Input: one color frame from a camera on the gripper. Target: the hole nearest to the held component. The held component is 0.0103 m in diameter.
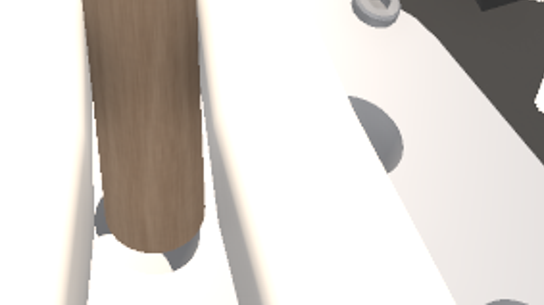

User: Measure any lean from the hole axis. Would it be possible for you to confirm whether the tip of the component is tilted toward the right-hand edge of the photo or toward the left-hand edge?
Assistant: It is tilted toward the right-hand edge.
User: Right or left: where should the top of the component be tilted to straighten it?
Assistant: right
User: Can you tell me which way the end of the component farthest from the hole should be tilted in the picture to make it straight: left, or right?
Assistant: Right
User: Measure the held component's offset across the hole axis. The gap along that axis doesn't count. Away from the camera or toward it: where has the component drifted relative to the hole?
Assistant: Toward it
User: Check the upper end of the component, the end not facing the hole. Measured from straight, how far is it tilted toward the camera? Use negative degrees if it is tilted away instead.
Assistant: 6°
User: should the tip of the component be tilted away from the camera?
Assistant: no
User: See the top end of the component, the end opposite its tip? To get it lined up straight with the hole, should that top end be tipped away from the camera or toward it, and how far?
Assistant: Away from the camera, 6 degrees.
